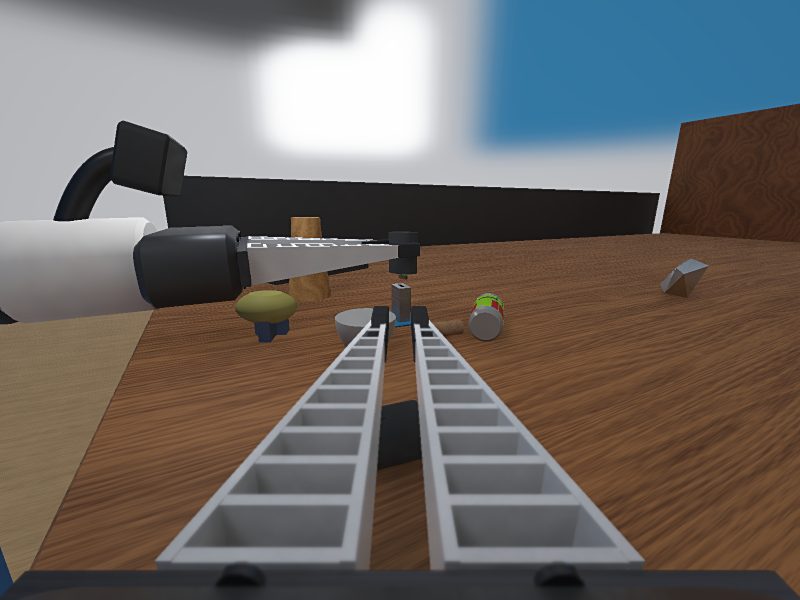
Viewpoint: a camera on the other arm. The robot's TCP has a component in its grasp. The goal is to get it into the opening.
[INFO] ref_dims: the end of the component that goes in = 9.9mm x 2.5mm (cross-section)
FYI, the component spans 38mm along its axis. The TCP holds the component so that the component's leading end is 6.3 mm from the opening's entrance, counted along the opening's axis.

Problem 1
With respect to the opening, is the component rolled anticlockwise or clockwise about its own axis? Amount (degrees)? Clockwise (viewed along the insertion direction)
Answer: Unclear from this view: probably between 0° and 39° anticlockwise. A closer look or another angle would help.

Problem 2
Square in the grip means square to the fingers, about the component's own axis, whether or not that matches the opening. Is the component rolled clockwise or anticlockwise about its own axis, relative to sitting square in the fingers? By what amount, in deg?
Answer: Can't tell exactly from this view: somewhere between 1° anticlockwise and 39° anticlockwise. A closer look or another angle would help.

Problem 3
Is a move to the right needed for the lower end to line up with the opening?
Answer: No

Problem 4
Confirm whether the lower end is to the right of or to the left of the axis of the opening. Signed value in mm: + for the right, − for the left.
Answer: 1.4

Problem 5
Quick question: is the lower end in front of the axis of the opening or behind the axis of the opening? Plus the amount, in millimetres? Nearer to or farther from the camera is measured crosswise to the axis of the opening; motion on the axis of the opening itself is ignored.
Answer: Can't tell exactly from this view: somewhere between 7.0 mm in front and 8.0 mm behind. I'd look again from closer, or from another side.

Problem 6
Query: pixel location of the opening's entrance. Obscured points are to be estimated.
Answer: [401, 285]

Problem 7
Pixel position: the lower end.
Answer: [403, 278]

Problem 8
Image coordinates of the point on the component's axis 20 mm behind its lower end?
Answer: [402, 254]

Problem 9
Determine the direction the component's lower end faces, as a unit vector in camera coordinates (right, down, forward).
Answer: [0.01, 0.97, 0.22]

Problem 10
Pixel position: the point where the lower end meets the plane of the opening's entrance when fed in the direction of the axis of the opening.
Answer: [402, 286]
